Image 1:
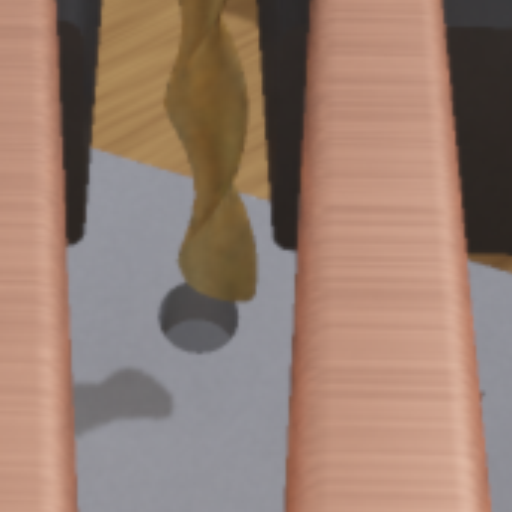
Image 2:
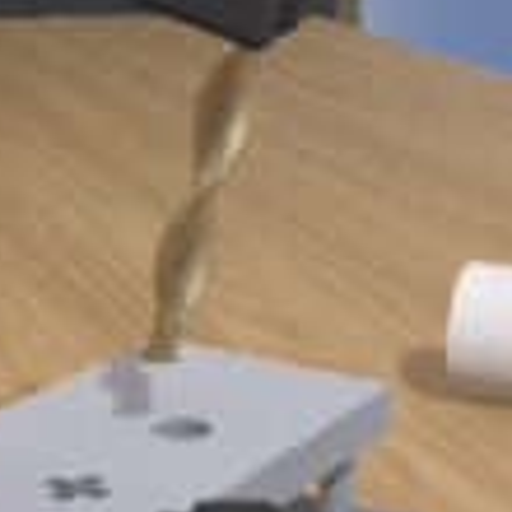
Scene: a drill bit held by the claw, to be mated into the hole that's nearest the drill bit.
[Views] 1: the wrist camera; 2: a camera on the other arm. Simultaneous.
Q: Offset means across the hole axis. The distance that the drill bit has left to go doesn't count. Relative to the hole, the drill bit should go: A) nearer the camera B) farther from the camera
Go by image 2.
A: B

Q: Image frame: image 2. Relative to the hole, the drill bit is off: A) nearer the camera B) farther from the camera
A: A

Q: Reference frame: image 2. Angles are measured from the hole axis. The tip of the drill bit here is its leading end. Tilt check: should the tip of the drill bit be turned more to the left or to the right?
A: right
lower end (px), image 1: (219, 285)
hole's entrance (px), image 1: (198, 316)
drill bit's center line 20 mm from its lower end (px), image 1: (206, 109)
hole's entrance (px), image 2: (182, 429)
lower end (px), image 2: (158, 358)
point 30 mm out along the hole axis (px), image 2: (179, 190)
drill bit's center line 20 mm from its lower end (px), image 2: (201, 201)
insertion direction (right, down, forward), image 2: [-0.05, 0.90, 0.44]
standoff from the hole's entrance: 9.6 mm
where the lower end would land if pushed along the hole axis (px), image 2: (160, 431)
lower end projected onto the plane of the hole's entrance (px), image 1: (216, 340)

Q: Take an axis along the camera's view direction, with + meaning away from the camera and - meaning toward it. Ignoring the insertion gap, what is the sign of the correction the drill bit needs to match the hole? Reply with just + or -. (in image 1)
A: +

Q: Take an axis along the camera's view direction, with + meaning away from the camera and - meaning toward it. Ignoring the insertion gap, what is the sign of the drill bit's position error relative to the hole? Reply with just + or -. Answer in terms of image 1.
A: -
